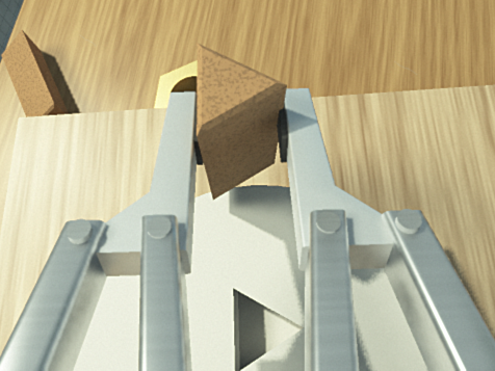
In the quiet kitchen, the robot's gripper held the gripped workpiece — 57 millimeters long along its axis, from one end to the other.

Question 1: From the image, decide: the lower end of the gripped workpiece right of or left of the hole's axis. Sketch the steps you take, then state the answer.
Tip at [233, 165], hole at [256, 329]
Gap along the axis ≈ 5.0 mm
Pushed straight in, it lands at [235, 170]
Its miss has a component of 20.8 px left
Scale that way ≈ 3.24 px/mm
Offset = 20.8 / 3.24 = 6.4 mm
Answer: Left
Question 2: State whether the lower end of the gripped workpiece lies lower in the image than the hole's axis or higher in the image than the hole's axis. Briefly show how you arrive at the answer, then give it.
Tip at [233, 165], hole at [256, 329]
Gap along the axis ≈ 5.0 mm
Pushed straight in, it lands at [235, 170]
Its miss has a component of 158.3 px up in the image
Scale that way ≈ 3.3 px/mm
Offset = 158.3 / 3.3 = 48.0 mm
Answer: Higher
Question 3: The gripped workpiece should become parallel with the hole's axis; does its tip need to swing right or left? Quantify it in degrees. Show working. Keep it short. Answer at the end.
Tip at [233, 165]
50 mm back along its center line: [227, 98]
If it were straight, that would be at [208, 98]
The difference has a component of 19.7 px right
At about 4.37 px/mm, that's 19.7 / 4.37 = 4.5 mm
Its back end leans asin(4.5 / 50) = 5° that way, so its tip points left
Answer: Right, 5°
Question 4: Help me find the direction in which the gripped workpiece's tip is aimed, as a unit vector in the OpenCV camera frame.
[0.02, 0.39, 0.92]
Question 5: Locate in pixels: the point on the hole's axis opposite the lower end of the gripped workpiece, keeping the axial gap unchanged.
[255, 328]
